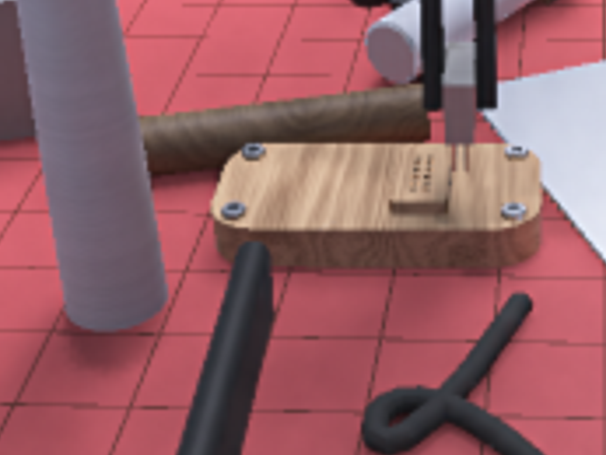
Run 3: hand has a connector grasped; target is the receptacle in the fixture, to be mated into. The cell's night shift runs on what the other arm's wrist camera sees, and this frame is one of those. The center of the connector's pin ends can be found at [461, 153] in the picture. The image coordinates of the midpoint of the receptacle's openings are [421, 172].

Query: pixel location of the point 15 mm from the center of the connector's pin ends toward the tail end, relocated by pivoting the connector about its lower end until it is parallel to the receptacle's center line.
[458, 89]

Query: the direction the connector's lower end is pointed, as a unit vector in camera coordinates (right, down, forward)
[0.01, 0.84, 0.54]

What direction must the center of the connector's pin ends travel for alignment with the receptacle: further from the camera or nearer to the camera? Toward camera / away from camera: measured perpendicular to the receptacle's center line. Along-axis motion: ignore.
further

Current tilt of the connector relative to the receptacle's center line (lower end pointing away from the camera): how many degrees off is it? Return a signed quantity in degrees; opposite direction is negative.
+4

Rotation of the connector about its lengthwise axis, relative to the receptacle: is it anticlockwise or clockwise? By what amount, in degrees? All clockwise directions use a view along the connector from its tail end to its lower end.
anticlockwise, 2 deg

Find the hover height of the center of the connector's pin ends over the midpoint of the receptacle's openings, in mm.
7.1 mm

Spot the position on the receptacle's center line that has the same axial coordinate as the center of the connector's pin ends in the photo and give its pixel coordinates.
[420, 143]

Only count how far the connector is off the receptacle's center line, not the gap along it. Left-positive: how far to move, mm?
8.4 mm

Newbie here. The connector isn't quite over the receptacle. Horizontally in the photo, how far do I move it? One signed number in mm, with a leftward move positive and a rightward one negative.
+8.4 mm

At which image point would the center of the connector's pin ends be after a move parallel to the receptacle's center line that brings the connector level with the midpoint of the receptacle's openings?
[462, 182]
